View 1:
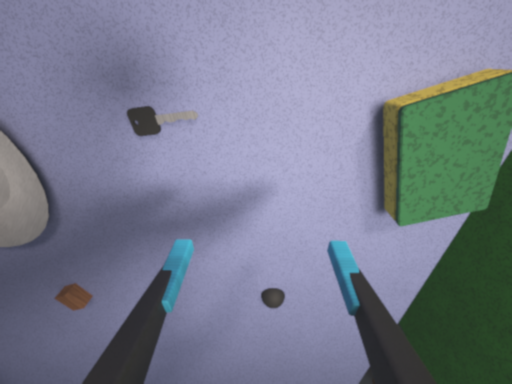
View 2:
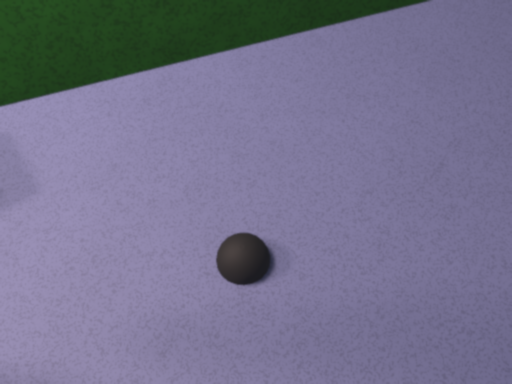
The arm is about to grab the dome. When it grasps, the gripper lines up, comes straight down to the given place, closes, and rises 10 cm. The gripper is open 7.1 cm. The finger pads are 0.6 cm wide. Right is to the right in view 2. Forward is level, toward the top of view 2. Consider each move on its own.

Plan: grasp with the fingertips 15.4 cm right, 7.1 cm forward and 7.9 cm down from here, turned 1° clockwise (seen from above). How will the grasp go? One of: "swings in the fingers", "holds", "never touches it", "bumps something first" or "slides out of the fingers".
never touches it

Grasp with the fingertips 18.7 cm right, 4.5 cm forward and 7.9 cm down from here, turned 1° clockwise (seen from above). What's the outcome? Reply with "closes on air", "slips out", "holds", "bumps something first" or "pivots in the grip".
bumps something first
